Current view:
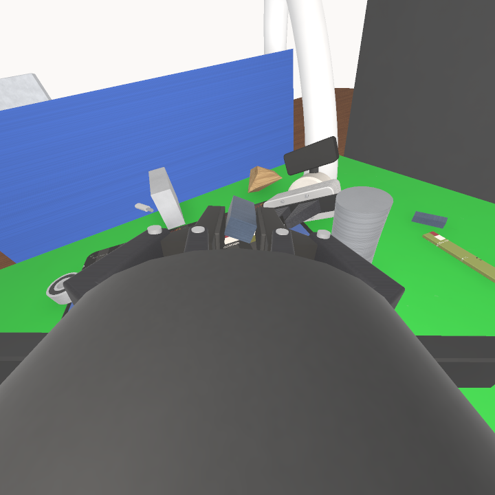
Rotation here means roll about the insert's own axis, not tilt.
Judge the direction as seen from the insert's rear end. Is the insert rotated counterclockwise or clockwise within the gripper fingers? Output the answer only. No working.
clockwise
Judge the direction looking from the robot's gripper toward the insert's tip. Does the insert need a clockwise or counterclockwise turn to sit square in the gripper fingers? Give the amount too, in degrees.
19 deg counterclockwise
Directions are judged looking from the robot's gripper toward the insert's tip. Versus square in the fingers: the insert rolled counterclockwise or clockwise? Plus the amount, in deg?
19 deg clockwise
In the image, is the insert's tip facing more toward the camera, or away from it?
away
